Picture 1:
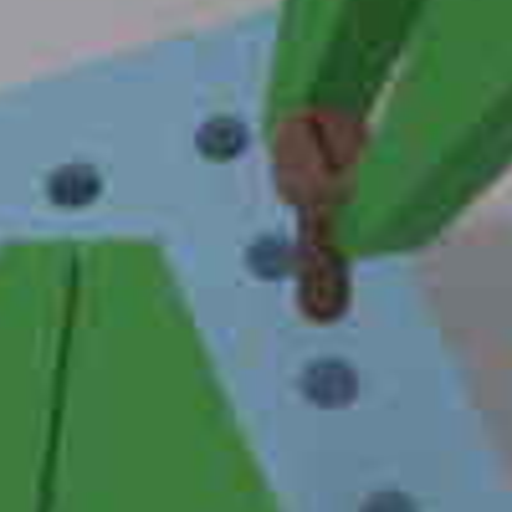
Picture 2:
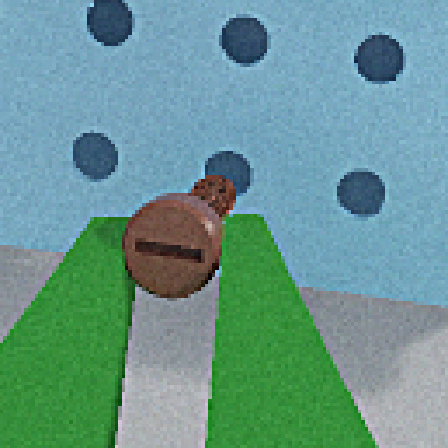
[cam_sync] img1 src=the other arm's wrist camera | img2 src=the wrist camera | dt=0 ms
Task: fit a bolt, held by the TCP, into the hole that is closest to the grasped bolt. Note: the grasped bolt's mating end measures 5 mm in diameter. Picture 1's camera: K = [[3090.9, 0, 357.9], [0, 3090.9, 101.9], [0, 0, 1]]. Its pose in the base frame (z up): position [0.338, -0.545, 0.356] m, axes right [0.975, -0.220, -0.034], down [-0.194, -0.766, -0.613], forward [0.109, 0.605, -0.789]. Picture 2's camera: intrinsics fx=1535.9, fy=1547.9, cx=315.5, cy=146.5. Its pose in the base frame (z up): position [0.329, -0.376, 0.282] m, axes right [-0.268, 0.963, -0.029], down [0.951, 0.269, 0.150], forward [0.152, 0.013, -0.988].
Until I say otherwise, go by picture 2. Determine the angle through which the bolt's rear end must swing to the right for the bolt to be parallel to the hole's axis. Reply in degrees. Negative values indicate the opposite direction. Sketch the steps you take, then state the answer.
Tip at [215, 195]
20 mm back along its center line: [182, 235]
If it were straight, that would be at [196, 232]
The difference has a component of 13.9 px to the left
At about 10.17 px/mm, that's 13.9 / 10.17 = 1.4 mm
Its rear end leans asin(1.4 / 20) = 4° that way, so its tip points to the right
So: 4
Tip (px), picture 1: [323, 304]
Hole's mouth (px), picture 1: [330, 382]
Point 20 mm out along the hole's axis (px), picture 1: [321, 265]
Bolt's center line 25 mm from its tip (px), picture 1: [324, 156]
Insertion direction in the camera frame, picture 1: [0.03, 0.61, 0.79]
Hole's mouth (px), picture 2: [227, 175]
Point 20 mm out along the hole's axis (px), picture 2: [211, 207]
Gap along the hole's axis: 13.9 mm
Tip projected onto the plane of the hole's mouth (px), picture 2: [225, 174]
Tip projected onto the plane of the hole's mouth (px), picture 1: [329, 384]

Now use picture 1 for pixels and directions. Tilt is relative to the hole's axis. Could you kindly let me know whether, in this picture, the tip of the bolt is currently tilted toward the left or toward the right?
The tip is tilted toward the left.

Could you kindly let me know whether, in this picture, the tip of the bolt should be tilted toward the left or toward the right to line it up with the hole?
The tip should be tilted toward the right.
